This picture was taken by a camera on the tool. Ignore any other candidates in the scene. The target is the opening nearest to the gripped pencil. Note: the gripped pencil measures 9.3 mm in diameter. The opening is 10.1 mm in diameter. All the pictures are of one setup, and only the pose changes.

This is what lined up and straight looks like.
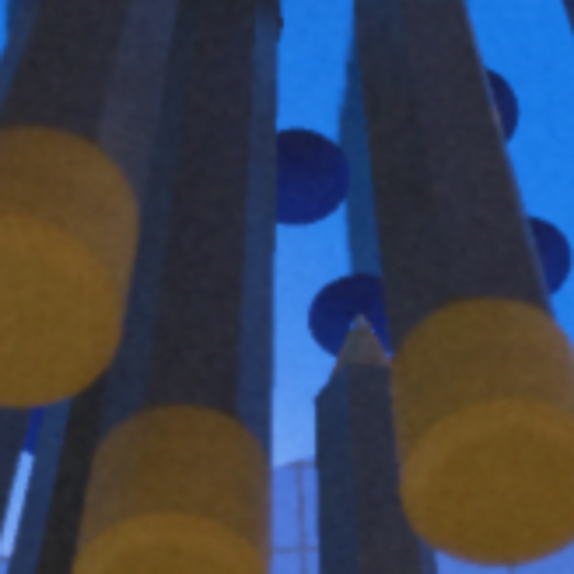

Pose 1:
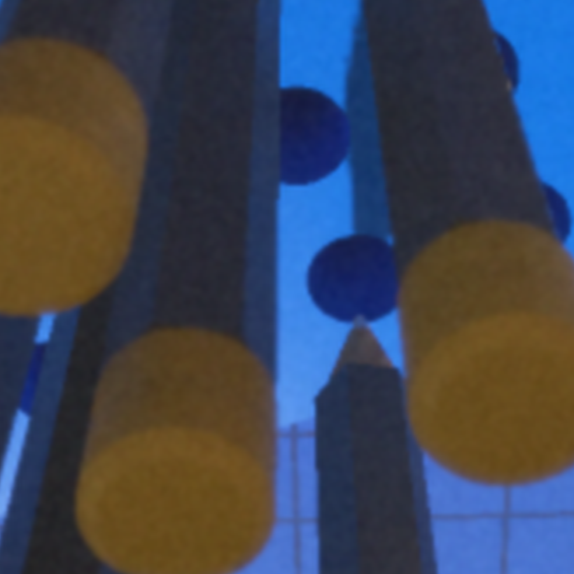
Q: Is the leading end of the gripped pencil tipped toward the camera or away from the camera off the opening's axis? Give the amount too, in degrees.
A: 0 degrees
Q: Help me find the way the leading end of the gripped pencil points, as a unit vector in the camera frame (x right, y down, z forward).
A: [0.00, -0.51, 0.86]
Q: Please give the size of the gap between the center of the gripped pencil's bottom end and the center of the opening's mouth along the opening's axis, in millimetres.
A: 2 mm

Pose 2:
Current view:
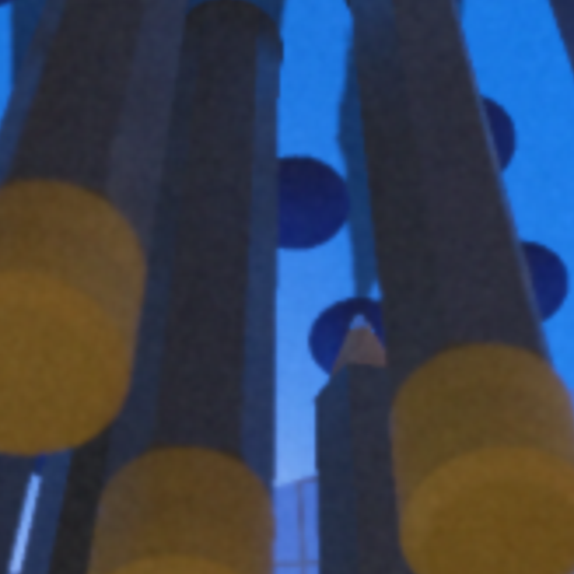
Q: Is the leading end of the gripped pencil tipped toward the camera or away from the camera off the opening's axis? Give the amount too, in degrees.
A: 0 degrees
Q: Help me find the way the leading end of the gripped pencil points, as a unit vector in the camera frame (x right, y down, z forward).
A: [0.00, -0.51, 0.86]
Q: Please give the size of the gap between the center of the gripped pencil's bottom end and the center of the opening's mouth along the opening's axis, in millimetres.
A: 1 mm

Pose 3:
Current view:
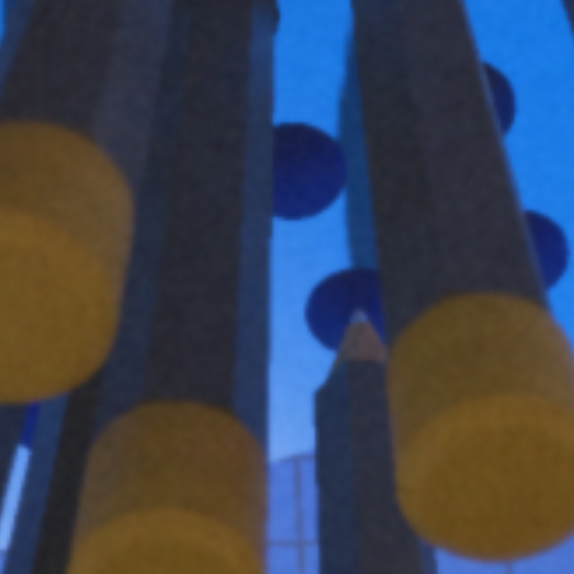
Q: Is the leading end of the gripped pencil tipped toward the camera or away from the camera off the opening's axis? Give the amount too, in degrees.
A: 0 degrees
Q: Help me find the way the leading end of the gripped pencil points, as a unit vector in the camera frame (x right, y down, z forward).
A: [0.00, -0.52, 0.86]
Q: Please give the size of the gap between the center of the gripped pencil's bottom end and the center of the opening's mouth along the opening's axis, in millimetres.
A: 0 mm
